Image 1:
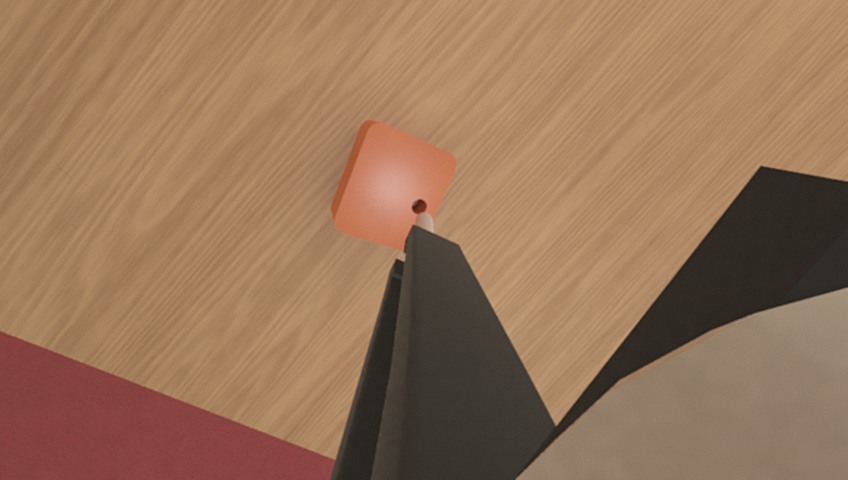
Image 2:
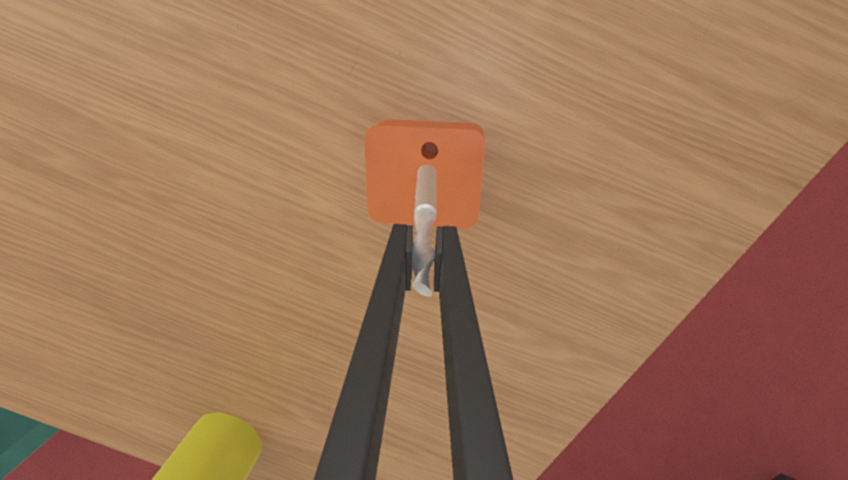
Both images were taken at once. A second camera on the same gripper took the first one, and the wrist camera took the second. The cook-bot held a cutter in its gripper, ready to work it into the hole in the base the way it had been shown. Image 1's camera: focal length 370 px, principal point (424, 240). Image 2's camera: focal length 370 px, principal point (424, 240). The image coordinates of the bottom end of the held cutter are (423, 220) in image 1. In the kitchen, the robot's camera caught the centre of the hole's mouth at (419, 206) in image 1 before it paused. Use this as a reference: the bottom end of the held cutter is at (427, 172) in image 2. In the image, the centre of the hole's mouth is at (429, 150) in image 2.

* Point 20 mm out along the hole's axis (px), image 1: (429, 216)
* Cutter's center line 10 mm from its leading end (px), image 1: (423, 225)
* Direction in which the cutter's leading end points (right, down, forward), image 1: [0.00, -0.34, 0.94]
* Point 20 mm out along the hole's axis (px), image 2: (425, 158)
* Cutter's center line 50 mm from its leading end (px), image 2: (424, 237)
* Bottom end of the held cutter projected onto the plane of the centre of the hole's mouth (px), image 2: (432, 160)
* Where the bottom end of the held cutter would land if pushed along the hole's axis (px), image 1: (410, 207)

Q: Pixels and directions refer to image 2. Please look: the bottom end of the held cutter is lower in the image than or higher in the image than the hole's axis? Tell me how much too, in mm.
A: Lower, 5 mm

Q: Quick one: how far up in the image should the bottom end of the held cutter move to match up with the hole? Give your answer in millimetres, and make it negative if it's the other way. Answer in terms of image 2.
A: 5

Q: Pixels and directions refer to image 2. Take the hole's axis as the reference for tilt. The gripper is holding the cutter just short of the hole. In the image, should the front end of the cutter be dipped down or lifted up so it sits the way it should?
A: down

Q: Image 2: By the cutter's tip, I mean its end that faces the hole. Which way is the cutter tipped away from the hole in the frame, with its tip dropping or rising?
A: rising

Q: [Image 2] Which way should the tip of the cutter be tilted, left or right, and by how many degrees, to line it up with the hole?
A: Right, 5 degrees

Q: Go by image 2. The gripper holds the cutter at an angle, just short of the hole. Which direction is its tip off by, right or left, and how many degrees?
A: Left, 5 degrees
